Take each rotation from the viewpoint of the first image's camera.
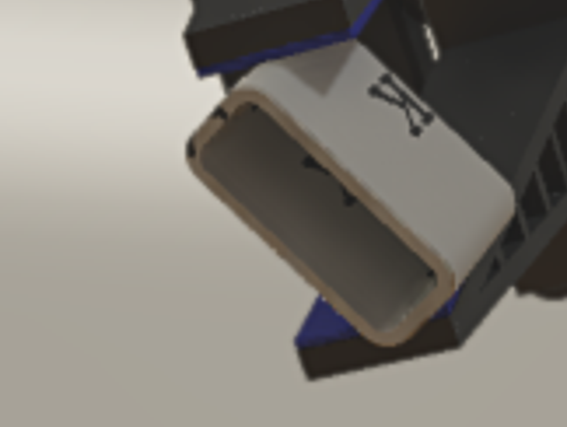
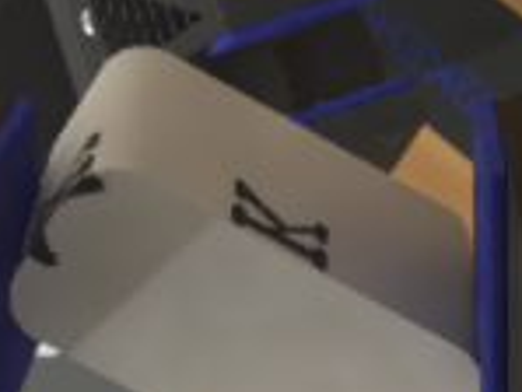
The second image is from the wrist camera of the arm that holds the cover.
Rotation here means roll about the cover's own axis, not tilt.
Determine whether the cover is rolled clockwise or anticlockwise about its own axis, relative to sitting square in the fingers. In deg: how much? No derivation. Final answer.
anticlockwise, 32°
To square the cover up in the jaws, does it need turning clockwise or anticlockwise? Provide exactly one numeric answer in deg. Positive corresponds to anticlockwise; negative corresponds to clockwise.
-32
